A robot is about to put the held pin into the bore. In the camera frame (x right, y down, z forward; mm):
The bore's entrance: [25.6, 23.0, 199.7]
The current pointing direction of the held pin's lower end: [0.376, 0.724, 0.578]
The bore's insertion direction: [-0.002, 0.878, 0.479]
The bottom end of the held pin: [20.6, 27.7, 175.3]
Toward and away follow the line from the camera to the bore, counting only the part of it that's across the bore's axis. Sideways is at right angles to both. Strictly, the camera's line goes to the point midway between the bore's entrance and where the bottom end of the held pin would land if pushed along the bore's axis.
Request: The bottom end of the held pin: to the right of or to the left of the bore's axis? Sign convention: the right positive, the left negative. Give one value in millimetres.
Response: -1.3

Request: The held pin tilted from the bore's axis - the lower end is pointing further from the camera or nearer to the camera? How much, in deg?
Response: further, 13°

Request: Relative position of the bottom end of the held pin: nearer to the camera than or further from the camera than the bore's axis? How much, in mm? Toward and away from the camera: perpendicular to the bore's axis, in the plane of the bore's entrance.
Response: nearer, 24.2 mm

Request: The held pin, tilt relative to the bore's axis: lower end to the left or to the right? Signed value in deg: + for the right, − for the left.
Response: 20
